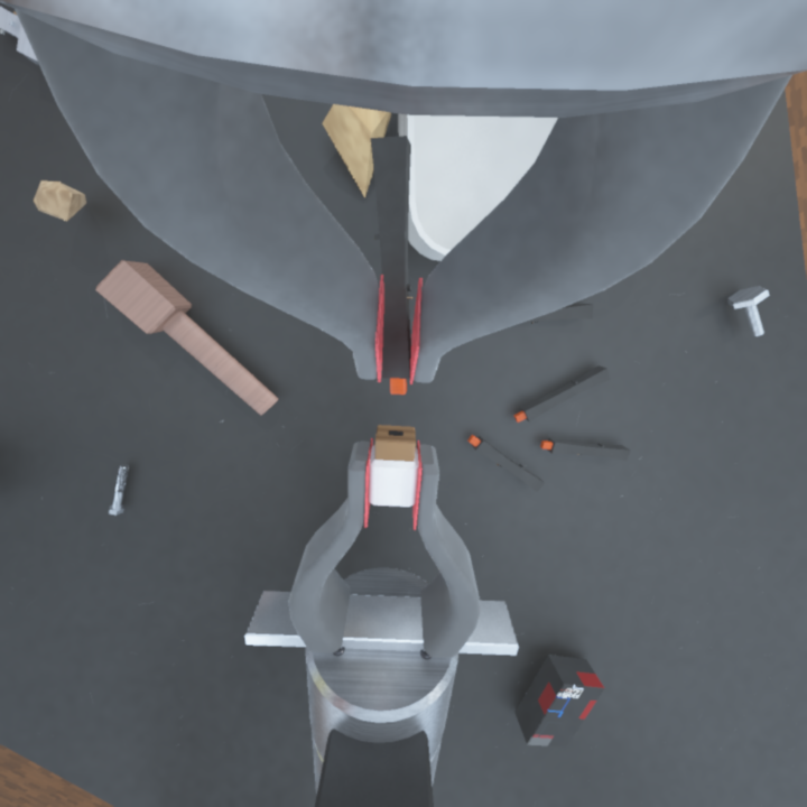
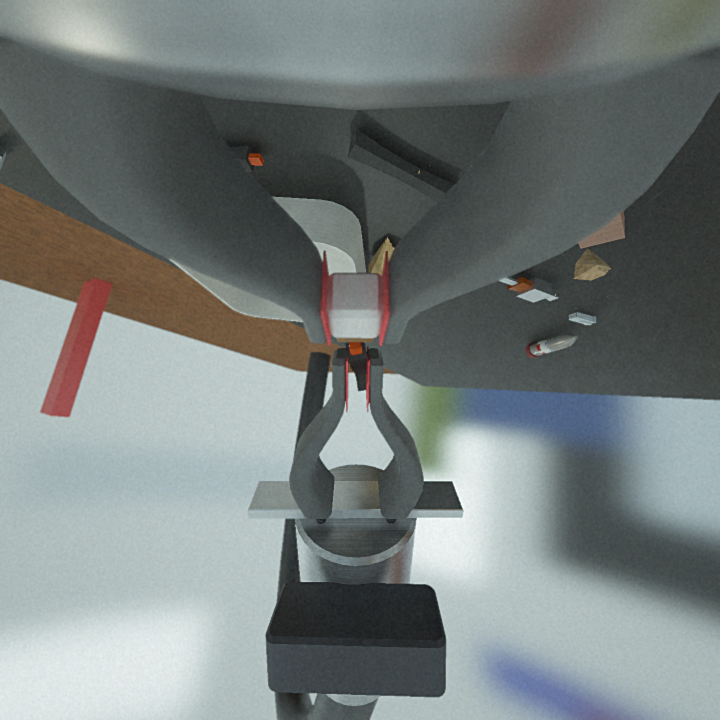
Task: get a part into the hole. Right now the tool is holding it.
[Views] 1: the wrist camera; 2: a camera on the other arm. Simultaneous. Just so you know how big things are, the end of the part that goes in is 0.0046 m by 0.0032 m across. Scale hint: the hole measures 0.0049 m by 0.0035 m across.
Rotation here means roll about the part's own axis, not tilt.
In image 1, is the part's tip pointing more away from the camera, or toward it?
away
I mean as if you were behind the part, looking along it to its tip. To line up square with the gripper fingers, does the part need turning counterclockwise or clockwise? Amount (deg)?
8° counterclockwise
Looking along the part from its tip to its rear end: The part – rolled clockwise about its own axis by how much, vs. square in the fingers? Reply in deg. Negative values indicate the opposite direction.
-8
